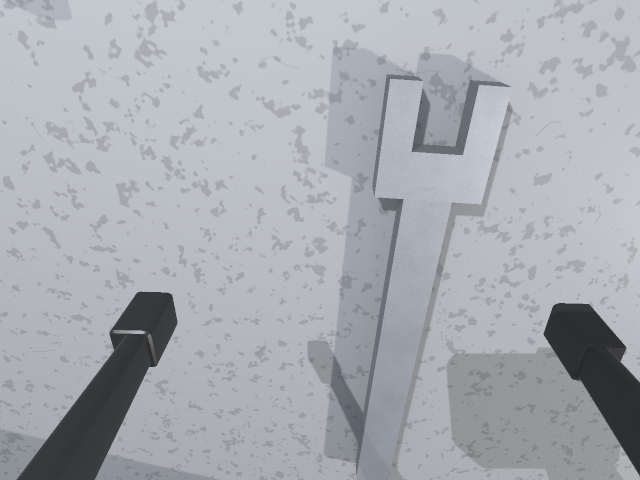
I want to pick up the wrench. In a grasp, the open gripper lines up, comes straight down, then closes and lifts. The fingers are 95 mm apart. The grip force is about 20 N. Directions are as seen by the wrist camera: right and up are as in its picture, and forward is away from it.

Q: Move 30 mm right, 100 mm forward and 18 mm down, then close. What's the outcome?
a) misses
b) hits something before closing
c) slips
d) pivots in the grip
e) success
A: e

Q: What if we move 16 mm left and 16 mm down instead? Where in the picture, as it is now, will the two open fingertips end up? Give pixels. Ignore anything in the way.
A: [112, 371] and [482, 382]

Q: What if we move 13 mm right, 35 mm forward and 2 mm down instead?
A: [250, 299] and [531, 306]

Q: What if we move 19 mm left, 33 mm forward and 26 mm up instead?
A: [153, 216] and [437, 222]

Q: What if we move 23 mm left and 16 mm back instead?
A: [44, 320] and [478, 333]

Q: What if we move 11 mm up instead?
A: [175, 265] and [547, 275]

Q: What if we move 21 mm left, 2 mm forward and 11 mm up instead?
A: [99, 266] and [462, 276]

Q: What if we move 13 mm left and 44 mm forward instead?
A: [180, 289] and [443, 296]
